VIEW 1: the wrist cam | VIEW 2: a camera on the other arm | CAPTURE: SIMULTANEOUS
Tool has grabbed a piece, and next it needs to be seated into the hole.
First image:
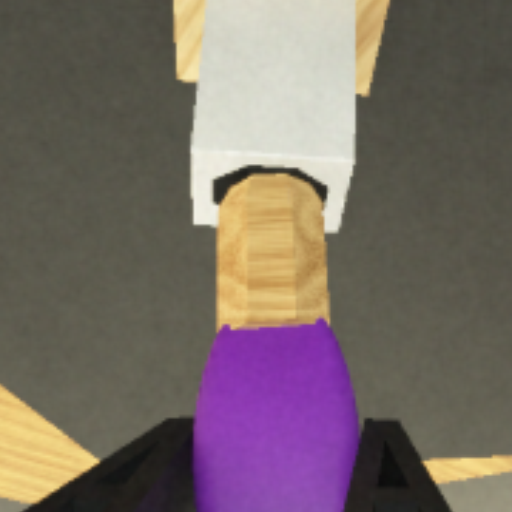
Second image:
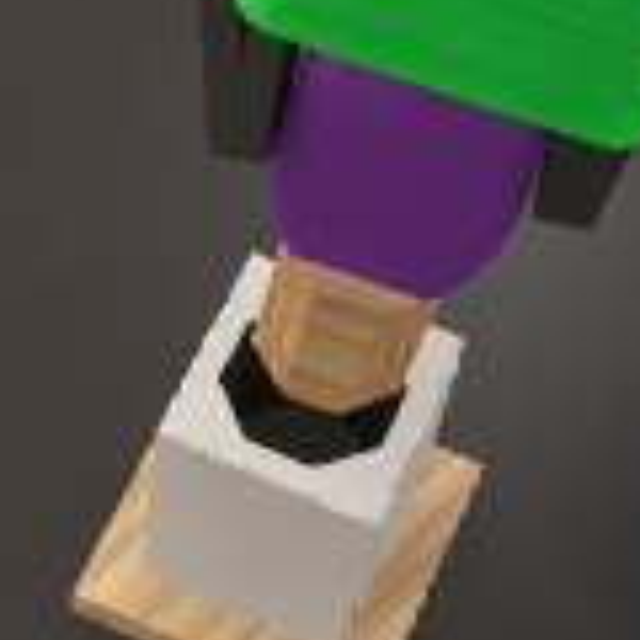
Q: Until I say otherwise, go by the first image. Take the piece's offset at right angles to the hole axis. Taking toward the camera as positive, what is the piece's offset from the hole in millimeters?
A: 2.7 mm

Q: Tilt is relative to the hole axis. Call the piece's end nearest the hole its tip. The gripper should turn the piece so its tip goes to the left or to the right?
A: So the tip goes to the right.

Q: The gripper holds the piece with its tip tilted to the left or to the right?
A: The tip is tilted to the left.

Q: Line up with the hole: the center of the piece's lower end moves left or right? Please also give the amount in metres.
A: Left, 0.0002 m
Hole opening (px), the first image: (269, 195)
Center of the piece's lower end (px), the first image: (271, 193)
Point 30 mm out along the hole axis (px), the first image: (259, 379)
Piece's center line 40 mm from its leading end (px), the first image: (278, 453)
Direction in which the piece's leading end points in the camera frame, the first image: [-0.10, -0.87, 0.49]
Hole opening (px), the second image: (313, 383)
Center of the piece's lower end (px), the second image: (327, 357)
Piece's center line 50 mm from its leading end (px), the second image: (438, 64)
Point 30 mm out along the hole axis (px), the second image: (350, 217)
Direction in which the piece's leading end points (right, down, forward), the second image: [-0.09, 0.45, 0.89]
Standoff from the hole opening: 0.0013 m
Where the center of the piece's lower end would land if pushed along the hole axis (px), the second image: (325, 363)
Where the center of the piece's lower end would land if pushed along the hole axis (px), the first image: (271, 186)
